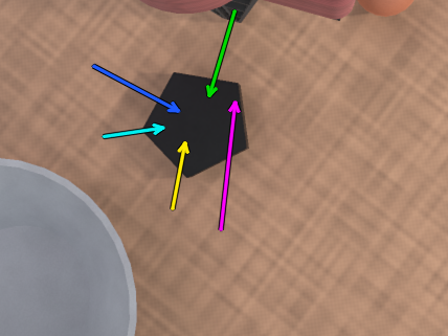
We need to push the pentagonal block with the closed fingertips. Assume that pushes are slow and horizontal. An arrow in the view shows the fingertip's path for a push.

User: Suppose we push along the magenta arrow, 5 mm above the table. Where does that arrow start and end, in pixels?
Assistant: From (221, 229) to (235, 102)

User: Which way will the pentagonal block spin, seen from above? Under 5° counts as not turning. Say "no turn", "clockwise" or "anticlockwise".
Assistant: anticlockwise
